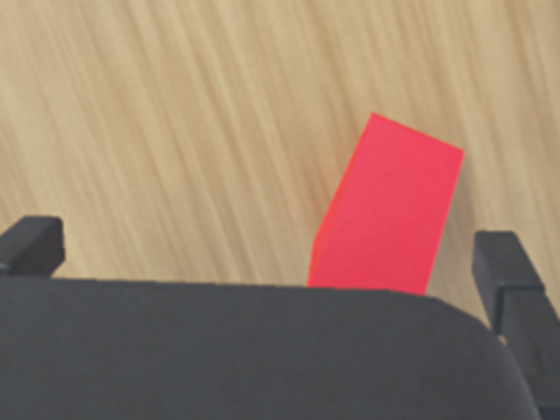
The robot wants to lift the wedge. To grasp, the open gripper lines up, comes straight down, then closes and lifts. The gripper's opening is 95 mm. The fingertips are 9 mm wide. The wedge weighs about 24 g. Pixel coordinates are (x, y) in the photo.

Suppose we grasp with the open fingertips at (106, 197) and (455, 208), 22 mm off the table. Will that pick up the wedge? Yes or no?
No
